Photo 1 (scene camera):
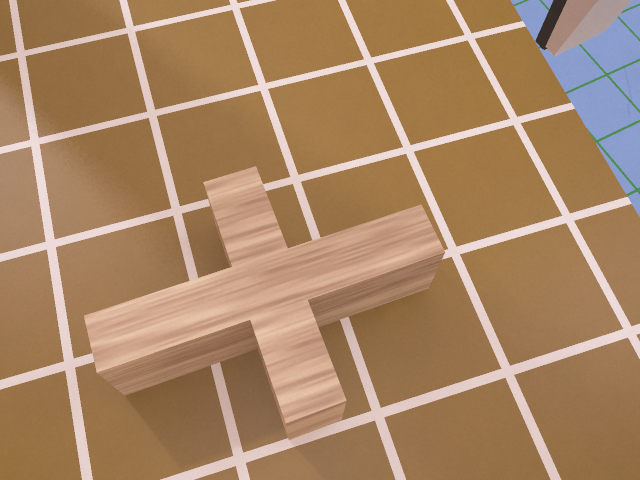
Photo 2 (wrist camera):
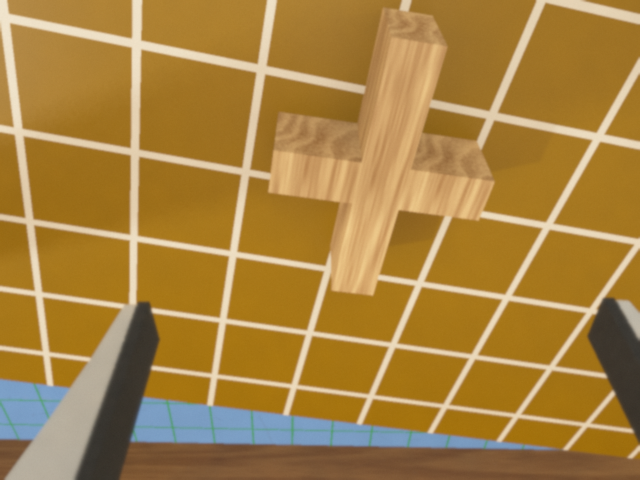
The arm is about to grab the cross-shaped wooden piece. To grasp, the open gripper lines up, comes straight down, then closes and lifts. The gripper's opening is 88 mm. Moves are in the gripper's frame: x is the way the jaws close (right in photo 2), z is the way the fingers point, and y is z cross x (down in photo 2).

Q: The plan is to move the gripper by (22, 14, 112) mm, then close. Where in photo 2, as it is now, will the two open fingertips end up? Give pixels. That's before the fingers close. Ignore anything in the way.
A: (290, 124) and (528, 122)

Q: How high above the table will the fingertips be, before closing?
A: 45 mm

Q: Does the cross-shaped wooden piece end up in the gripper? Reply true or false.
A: false
